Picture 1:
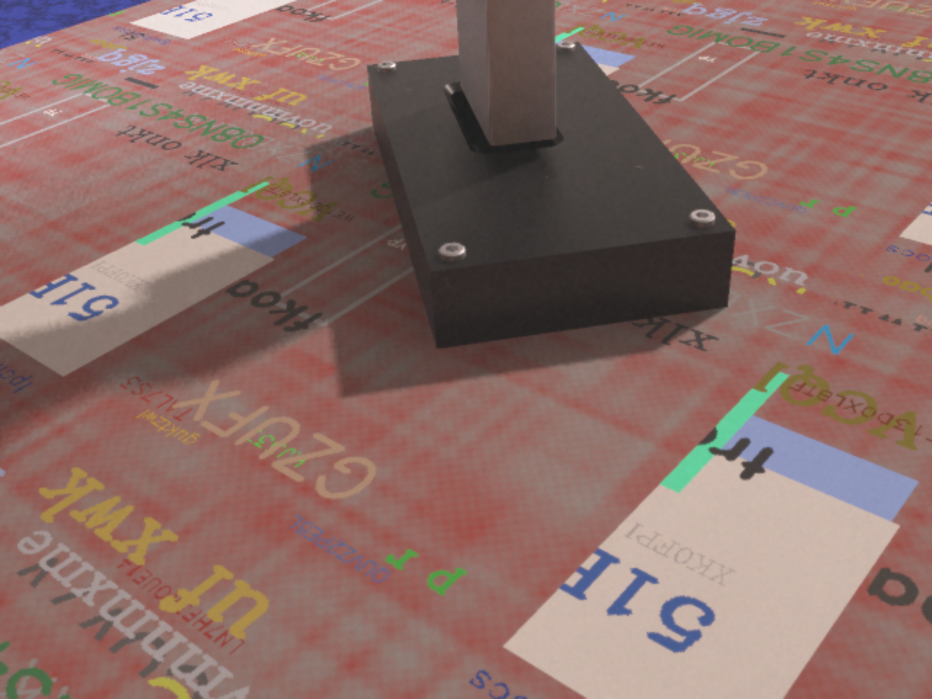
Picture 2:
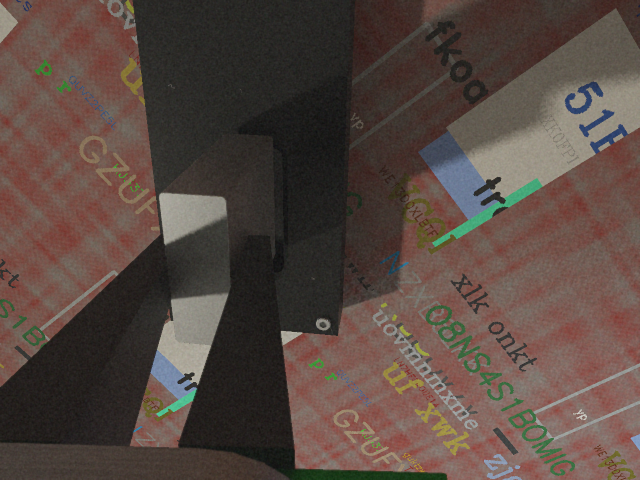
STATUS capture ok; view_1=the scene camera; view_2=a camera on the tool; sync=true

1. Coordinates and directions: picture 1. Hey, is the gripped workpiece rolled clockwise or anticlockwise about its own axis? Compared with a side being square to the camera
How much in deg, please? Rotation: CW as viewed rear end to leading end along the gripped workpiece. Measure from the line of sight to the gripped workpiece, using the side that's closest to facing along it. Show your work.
Across its leading end, its midline runs from (474, 113) to (536, 106)
Square to the camera, that would run from (473, 111) to (536, 108)
So it's rolled about 12° anticlockwise
Answer: 12° anticlockwise
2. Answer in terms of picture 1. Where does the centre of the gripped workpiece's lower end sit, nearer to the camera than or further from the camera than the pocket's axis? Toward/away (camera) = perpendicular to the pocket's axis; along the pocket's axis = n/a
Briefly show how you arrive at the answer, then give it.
Picture 1: leading end at (505, 110), pocket at (500, 112)
Picture 2: leading end at (250, 197), pocket at (253, 214)
Let g be the gap along the axis, d the offset away from picture 1's camera, and s the offset to the right in picture 1
s ≈ 1.4 mm
In picture 1 it looks 0.5 mm out along the axis: 0.93 g + 0.38 d = 0.5
In picture 2 it looks -4.3 mm out along the axis: 0.45 g + 0.84 d + 0.29 s = -4.3
Solving: g = 3.6 mm, d = -7.5 mm
Answer: Nearer
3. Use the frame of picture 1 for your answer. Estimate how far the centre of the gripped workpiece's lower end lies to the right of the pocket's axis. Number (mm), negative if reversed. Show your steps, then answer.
Leading end at (505, 110), pocket at (500, 112)
Gap along the axis ≈ 3.7 mm
Pushed straight in, it lands at (505, 123)
Its miss has a component of 5.4 px to the right
Scale that way ≈ 3.79 px/mm
Offset = 5.4 / 3.79 = 1.4 mm
Answer: 1.4
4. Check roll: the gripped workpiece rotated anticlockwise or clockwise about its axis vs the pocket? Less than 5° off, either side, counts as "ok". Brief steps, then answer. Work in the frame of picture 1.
Across its leading end, its midline runs from (474, 113) to (536, 106)
Matched to the pocket, that would run from (474, 113) to (536, 106)
So it's rolled about 0°
Answer: ok
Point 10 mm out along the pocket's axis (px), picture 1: (498, 76)
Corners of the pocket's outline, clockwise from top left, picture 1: (448, 85), (517, 77), (558, 142), (479, 152)
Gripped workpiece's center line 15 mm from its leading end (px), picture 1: (503, 53)
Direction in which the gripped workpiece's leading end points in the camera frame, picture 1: [0.05, 0.82, 0.57]
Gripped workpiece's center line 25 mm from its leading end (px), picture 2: (229, 228)
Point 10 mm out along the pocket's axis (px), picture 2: (246, 226)
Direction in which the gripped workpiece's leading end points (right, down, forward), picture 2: [0.13, -0.44, 0.89]
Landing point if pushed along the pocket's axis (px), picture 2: (252, 193)
